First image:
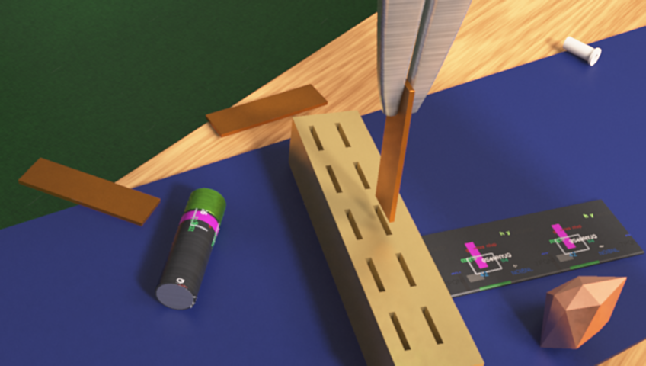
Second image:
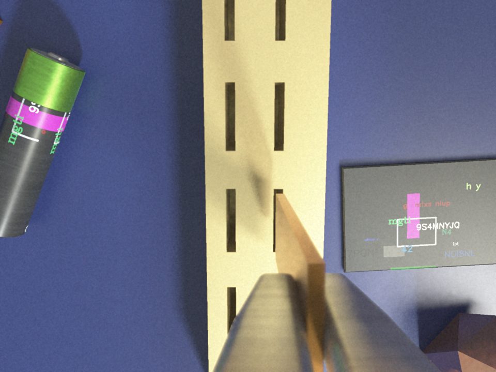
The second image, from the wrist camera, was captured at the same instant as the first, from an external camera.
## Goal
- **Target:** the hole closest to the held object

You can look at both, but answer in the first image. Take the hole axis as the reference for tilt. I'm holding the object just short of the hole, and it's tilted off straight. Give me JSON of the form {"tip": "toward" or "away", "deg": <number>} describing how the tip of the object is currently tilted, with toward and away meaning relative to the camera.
{"tip": "toward", "deg": 4}
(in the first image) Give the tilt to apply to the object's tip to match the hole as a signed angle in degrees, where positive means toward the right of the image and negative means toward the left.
-2°
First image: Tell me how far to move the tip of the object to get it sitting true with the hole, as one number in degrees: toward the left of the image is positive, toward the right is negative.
2°
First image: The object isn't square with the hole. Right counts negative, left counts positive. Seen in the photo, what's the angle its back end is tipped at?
2°
